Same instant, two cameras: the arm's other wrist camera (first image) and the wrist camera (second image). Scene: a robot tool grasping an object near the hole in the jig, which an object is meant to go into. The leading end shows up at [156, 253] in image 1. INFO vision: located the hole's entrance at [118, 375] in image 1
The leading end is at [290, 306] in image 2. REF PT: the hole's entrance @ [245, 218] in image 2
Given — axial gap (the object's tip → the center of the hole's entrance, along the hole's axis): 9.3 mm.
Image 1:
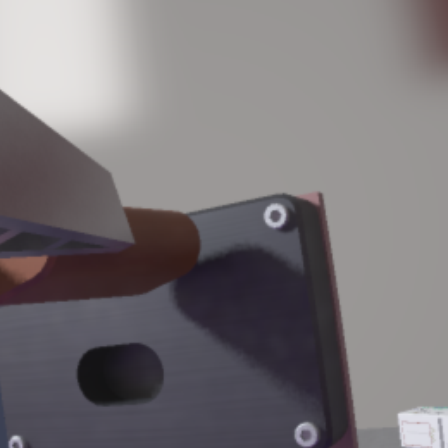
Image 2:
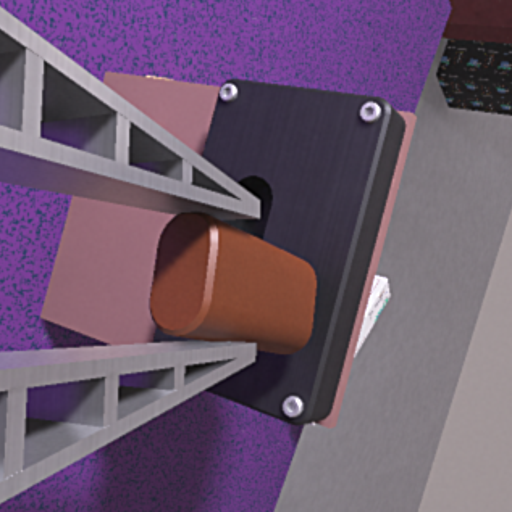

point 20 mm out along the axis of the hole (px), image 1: [73, 385]
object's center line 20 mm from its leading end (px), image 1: [102, 253]
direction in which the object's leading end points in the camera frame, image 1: [0.54, 0.02, 0.84]
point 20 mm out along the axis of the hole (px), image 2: [206, 205]
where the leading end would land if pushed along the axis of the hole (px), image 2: [306, 308]
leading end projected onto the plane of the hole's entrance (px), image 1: [175, 254]
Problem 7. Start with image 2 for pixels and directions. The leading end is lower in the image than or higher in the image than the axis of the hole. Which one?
lower
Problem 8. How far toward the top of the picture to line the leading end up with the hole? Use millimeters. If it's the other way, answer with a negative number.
22
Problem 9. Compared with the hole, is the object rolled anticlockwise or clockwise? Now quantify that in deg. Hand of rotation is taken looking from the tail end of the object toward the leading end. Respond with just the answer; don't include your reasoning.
anticlockwise, 13°
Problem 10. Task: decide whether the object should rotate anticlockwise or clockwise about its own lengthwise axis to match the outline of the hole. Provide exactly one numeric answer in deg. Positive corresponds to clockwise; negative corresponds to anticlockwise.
13
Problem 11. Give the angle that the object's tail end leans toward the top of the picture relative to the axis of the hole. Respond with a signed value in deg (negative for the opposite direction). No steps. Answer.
6
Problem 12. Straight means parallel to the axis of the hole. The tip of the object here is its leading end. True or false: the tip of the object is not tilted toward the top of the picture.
True
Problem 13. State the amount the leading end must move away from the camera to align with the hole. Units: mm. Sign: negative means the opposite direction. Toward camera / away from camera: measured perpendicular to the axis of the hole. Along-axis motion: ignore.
28
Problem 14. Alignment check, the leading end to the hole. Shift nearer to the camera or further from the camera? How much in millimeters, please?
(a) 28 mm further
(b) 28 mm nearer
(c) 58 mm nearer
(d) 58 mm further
a
